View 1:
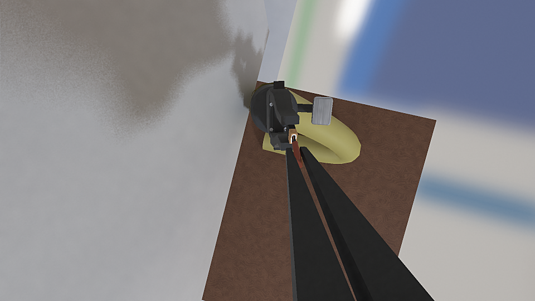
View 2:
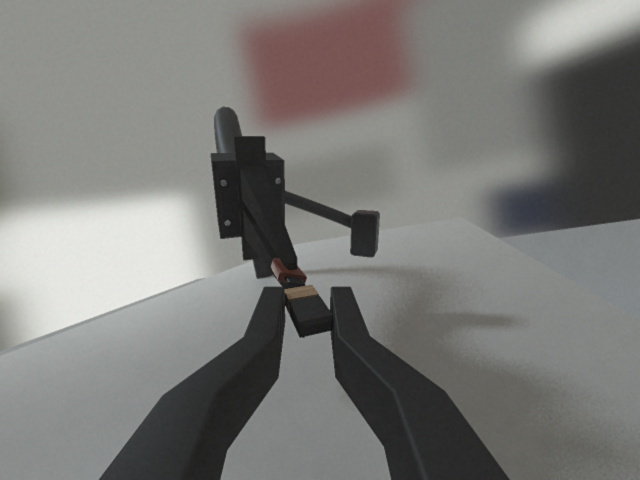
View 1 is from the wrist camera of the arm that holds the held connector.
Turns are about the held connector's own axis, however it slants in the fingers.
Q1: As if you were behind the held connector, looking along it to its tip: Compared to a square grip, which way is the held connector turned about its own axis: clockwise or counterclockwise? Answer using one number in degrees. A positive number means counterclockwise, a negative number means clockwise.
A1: +19

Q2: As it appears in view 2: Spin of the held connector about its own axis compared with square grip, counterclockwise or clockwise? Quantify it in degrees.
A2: 19° clockwise

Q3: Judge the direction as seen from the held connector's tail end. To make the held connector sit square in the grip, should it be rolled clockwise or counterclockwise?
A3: Clockwise

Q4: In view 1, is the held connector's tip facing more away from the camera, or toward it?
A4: Away
